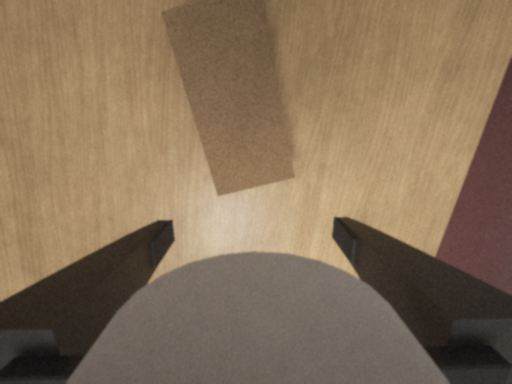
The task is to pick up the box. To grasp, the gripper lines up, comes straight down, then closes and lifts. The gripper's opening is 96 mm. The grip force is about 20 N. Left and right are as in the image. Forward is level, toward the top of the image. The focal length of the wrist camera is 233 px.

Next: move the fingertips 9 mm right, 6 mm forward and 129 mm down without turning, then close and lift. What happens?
A finger hits the box on the way in.
